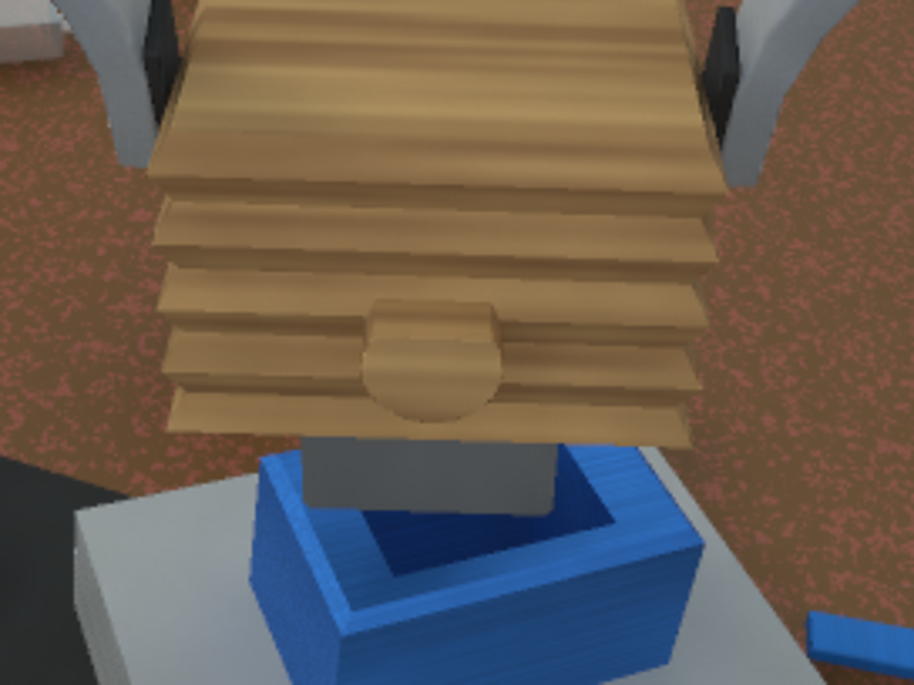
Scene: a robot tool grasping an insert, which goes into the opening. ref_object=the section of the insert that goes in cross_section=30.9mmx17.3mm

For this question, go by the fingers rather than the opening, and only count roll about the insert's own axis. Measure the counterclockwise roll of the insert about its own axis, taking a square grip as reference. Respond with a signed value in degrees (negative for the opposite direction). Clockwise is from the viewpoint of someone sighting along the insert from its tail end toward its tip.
0
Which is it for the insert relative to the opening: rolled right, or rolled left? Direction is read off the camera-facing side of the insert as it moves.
left
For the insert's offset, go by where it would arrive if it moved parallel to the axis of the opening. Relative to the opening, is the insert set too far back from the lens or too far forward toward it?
Too far forward toward the lens, 6.3 mm.
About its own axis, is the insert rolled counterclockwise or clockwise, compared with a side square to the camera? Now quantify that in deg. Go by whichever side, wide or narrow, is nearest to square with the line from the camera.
0°
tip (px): (428, 465)
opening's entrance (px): (478, 498)
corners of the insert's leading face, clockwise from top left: (319, 419), (540, 426), (545, 515), (309, 507)
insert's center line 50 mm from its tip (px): (439, 134)
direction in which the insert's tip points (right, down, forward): [-0.03, 0.85, 0.53]
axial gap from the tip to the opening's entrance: 10.3 mm
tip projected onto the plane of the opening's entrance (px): (419, 522)
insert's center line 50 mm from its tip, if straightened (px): (482, 143)
